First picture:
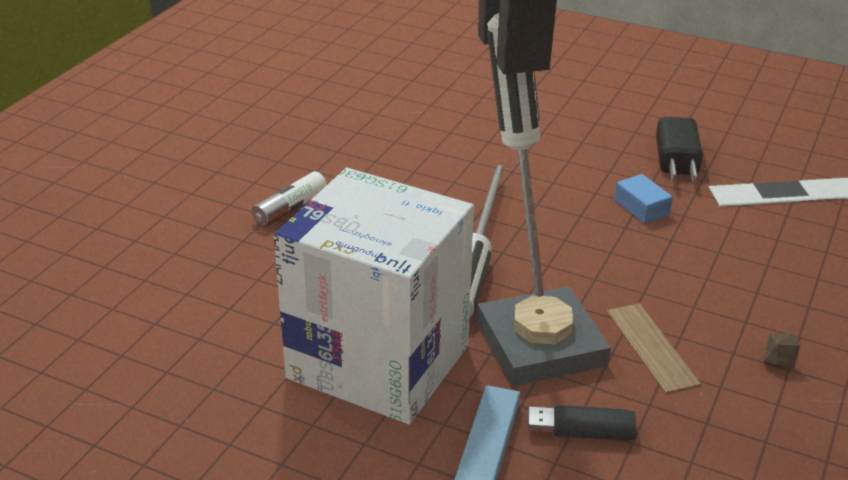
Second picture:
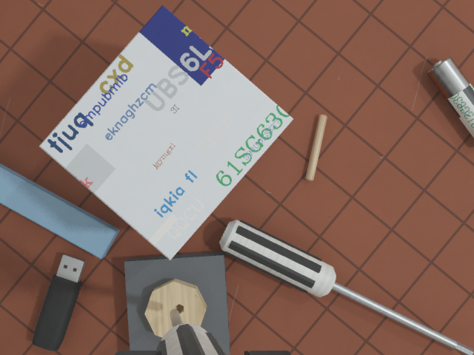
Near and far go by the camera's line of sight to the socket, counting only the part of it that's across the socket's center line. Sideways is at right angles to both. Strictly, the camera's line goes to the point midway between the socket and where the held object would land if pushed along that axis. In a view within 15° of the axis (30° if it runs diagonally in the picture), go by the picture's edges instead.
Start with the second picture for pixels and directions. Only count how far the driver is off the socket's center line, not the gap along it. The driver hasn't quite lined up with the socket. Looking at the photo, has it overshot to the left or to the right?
It has overshot to the left.
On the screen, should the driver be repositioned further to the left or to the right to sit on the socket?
It should be repositioned further to the right.
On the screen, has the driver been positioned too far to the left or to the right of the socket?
It has been positioned too far to the left.
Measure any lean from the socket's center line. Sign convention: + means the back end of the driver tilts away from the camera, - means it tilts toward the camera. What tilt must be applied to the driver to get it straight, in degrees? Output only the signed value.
+10
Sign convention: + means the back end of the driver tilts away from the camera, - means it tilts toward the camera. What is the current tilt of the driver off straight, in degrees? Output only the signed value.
-10
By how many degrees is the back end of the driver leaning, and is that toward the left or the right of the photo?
6°, toward the right.
